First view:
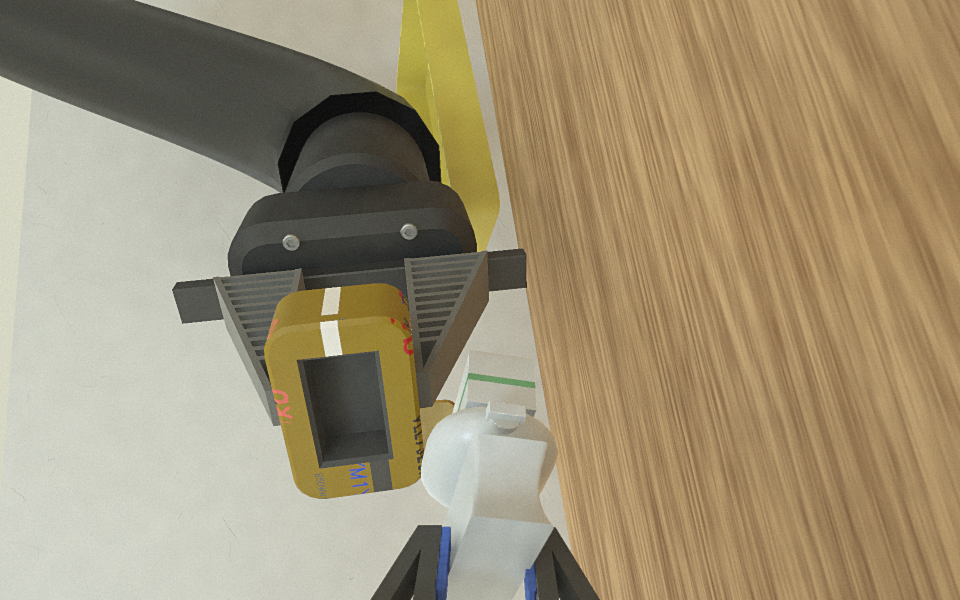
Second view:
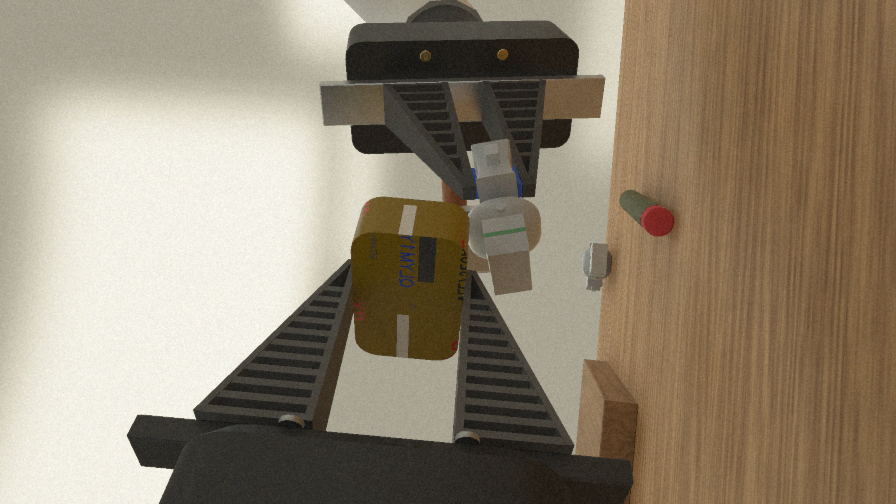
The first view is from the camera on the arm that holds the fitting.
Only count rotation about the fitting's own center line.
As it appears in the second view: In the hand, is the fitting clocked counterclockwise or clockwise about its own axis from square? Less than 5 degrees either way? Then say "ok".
counterclockwise
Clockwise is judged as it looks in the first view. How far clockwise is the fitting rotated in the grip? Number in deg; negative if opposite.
11
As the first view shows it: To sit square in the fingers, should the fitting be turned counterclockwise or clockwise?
counterclockwise
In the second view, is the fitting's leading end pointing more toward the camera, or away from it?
toward
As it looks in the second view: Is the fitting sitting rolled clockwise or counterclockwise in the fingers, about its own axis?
counterclockwise
